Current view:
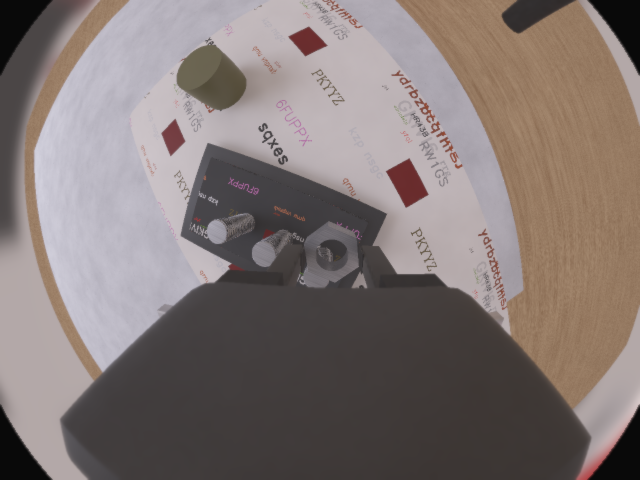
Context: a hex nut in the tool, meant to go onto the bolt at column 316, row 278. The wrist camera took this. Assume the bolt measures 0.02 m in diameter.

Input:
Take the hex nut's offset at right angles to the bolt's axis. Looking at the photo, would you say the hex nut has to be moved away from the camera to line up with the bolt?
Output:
Yes
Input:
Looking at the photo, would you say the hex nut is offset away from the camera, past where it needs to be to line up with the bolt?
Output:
No
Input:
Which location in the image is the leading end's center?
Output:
(331, 247)
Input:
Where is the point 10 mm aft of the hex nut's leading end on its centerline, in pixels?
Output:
(331, 252)
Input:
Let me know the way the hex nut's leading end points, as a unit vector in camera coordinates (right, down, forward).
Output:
[0.06, -0.26, 0.96]
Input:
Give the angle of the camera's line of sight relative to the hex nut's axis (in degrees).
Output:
17.0
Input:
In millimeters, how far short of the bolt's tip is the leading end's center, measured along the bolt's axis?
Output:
1.5 mm
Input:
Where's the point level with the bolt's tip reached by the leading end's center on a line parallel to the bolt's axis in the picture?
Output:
(332, 247)
